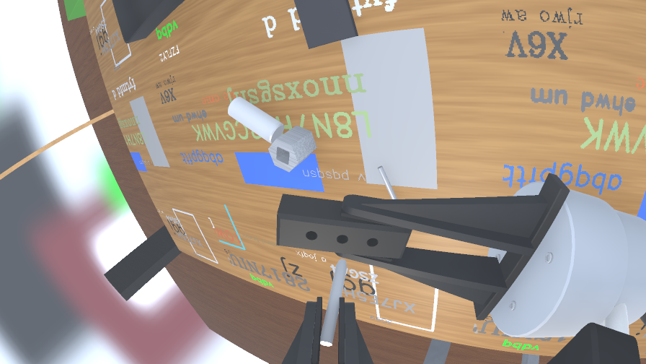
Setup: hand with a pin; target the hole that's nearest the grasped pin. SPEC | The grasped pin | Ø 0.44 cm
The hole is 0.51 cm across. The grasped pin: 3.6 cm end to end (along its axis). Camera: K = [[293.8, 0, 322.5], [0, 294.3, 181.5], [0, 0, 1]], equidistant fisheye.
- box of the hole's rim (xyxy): [336, 234, 348, 243]
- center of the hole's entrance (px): (342, 239)
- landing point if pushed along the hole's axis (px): (342, 242)
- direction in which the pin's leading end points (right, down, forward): [0.20, -0.61, 0.77]
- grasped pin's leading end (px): (342, 261)
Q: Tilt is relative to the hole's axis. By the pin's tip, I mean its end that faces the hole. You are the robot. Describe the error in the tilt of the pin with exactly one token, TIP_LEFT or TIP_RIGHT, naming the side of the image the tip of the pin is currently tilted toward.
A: TIP_RIGHT
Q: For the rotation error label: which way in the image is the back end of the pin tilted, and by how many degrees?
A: Left, 9°
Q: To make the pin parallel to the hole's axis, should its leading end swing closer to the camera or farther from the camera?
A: farther
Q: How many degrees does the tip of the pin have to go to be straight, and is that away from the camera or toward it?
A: 7°, away from the camera
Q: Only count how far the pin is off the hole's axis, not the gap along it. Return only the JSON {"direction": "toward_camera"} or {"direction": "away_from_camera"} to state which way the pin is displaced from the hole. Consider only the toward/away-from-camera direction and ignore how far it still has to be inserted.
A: {"direction": "away_from_camera"}
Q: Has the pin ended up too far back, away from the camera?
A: Yes
